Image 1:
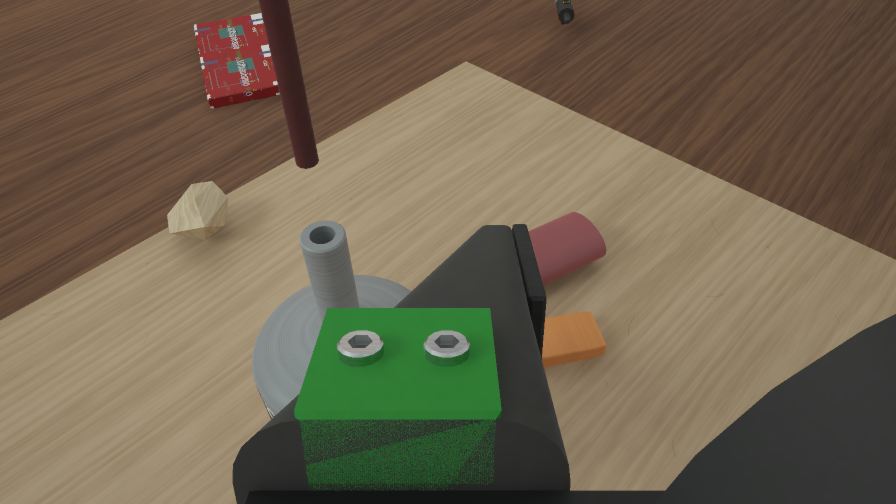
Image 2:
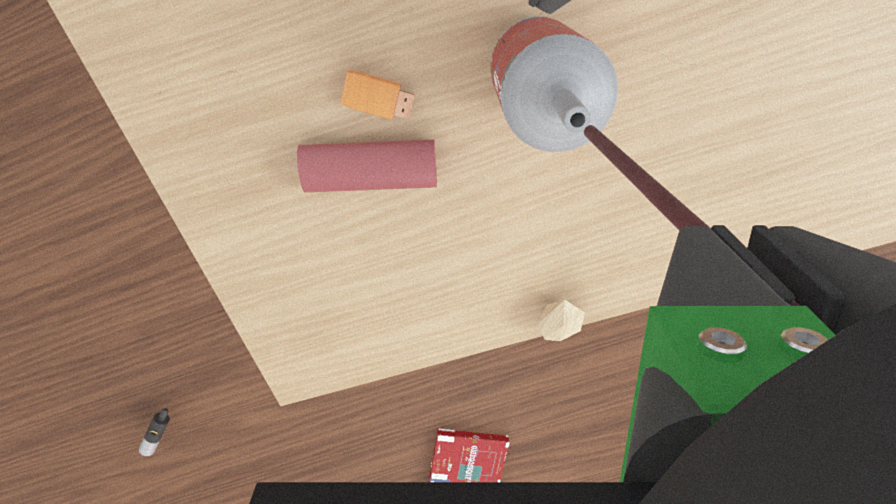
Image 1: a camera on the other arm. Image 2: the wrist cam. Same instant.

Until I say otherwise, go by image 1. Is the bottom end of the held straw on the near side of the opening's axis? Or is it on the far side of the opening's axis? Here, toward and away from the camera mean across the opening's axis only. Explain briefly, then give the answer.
Image 1: tip at (307, 161), opening at (322, 234)
Image 2: tip at (590, 131), opening at (577, 120)
Let g be the gap along the axis, d the offset away from image 1's camera, and s the offset to the right in image 1
s ≈ 0.3 mm
In image 1 it looks 15.1 mm out along the axis: 0.73 g + 0.68 d = 15.1
In image 2 it looks 0.9 mm across the axis (right is positive): -0.79 d - 0.62 s = 0.9
Solving: g = 22.0 mm, d = -1.4 mm
Answer: Near side

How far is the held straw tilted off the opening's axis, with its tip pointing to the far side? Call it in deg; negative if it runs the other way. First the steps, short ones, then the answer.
If it were straight, the held straw would be seen about 54° from end-on
It's seen about 50° from end-on
Its back end leans 54 - 50 = 4° to the near side, so its tip points to the far side
Answer: 4

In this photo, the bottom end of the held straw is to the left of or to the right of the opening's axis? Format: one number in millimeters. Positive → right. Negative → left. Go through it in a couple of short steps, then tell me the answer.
Tip at (307, 161), opening at (322, 234)
Gap along the axis ≈ 21.9 mm
Pushed straight in, it lands at (324, 238)
Its miss has a component of 1.4 px right
Scale that way ≈ 4.51 px/mm
Offset = 1.4 / 4.51 = 0.3 mm
Answer: 0.3
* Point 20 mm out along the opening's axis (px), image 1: (306, 164)
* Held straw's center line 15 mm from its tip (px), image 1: (294, 98)
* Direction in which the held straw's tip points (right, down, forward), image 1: [-0.01, 0.65, 0.76]
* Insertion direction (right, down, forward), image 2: [0.00, -0.44, 0.90]
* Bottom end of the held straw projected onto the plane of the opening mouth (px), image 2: (578, 116)
